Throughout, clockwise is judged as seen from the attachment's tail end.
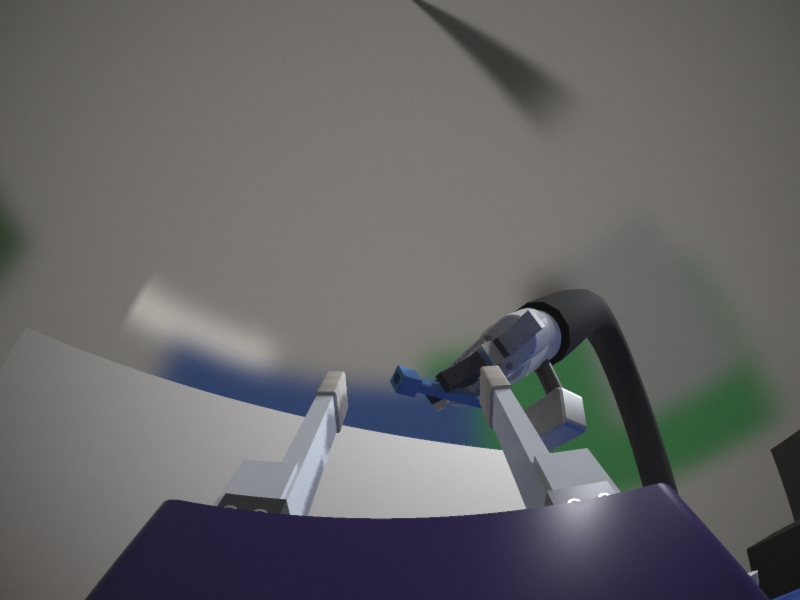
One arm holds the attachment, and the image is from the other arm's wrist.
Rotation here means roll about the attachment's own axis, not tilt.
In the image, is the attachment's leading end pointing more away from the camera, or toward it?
Toward
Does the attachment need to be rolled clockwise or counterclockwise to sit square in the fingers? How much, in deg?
Counterclockwise, 31°
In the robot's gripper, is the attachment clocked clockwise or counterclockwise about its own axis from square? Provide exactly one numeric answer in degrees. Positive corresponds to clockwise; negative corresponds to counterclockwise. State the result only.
+31
